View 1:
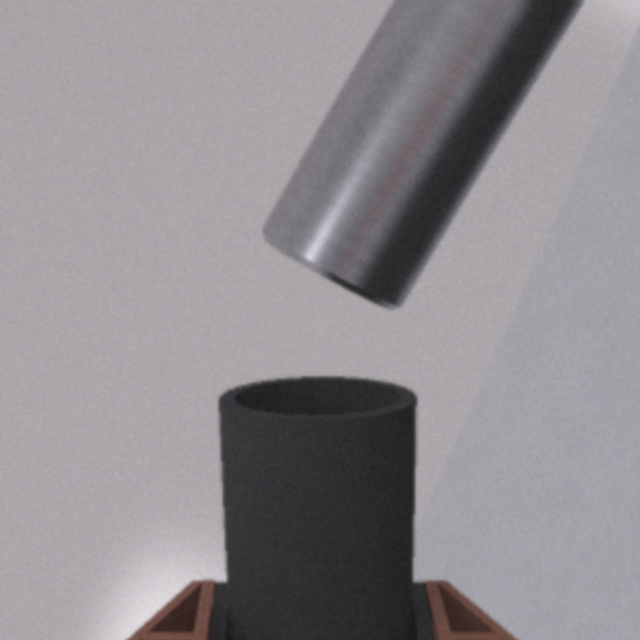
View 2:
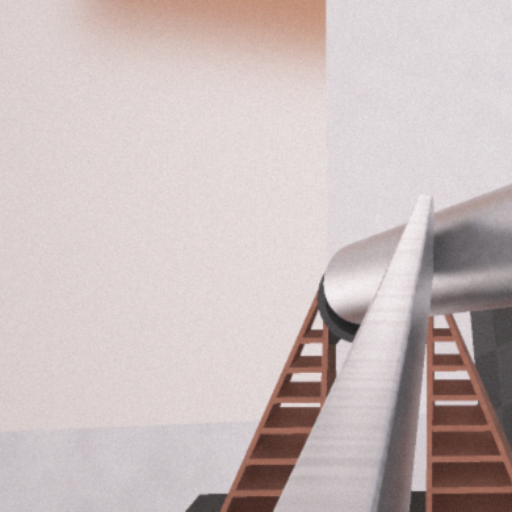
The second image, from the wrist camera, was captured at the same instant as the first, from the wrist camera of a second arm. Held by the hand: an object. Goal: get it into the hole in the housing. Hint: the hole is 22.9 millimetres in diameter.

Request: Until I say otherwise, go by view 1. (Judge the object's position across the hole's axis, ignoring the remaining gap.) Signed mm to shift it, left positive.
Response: 1.7 mm

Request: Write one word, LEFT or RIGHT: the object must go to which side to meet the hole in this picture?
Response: LEFT

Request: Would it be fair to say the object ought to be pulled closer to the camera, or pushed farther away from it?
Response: pulled

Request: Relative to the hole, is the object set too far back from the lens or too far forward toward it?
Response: Too far back from the lens, 2.2 mm.

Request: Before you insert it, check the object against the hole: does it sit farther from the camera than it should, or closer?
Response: Farther

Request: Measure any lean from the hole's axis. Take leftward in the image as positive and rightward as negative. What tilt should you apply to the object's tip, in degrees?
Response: -30°
